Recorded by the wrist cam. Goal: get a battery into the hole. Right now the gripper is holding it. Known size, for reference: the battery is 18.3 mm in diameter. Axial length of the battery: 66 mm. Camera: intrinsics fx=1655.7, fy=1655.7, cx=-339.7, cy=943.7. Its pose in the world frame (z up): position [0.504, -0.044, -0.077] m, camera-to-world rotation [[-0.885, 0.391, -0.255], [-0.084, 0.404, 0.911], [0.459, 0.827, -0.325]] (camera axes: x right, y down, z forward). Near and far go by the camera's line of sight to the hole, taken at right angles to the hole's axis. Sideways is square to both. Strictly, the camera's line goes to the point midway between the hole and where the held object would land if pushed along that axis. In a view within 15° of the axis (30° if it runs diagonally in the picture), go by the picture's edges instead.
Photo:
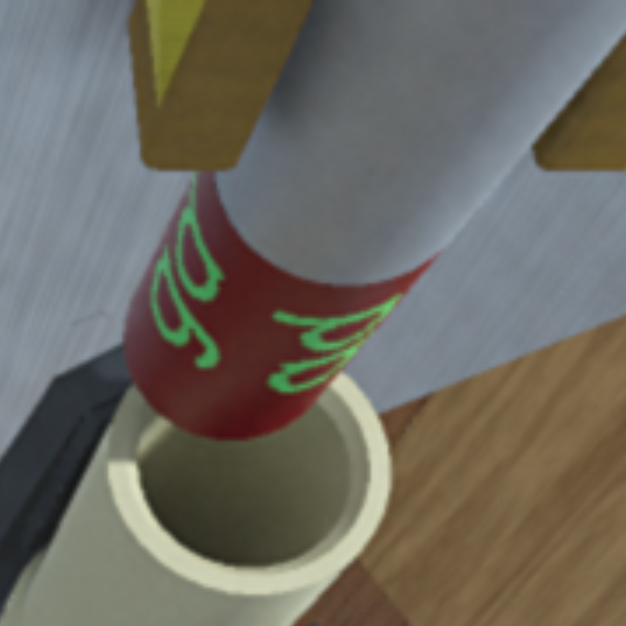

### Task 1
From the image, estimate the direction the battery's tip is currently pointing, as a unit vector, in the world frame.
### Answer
[-0.27, 0.93, -0.23]
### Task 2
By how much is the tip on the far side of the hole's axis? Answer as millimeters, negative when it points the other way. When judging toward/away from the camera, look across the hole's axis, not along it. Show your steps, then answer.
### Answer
Tip at (228, 340), hole at (248, 462)
Gap along the axis ≈ 4.7 mm
Pushed straight in, it lands at (212, 368)
Its miss has a component of 64.3 px further from the camera
Scale that way ≈ 10.36 px/mm
Offset = 64.3 / 10.36 = 6.2 mm
=> 6.2
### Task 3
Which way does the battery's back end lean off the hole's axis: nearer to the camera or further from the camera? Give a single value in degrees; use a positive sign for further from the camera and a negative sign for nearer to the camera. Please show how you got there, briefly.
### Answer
If it were straight, the battery would be seen about 35° from end-on
It's seen about 28° from end-on
Its back end leans 35 - 28 = 7° nearer to the camera, so its tip points further from the camera
=> -7
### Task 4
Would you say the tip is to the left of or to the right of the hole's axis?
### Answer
left
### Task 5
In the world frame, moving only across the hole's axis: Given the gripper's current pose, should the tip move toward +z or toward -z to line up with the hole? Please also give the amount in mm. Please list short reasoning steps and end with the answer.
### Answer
Move to the right ≈ 7.1 mm, along [-0.51, 0.03, 0.86]
Move further from the camera ≈ -6.2 mm, along [-0.84, -0.24, -0.48]
z: 7.1 × 0.86 + -6.2 × -0.48 = 9.1 mm
=> +z, 9.1 mm
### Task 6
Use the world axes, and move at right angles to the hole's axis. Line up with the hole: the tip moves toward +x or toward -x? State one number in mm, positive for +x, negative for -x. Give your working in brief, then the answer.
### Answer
Move to the right ≈ 7.1 mm, along [-0.51, 0.03, 0.86]
Move further from the camera ≈ -6.2 mm, along [-0.84, -0.24, -0.48]
x: 7.1 × -0.51 + -6.2 × -0.84 = 1.6 mm
=> 1.6
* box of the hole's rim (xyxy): [141, 365, 356, 562]
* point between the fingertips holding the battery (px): (373, 97)
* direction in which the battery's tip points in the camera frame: [0.05, 0.08, 1.00]
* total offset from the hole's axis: 9.4 mm
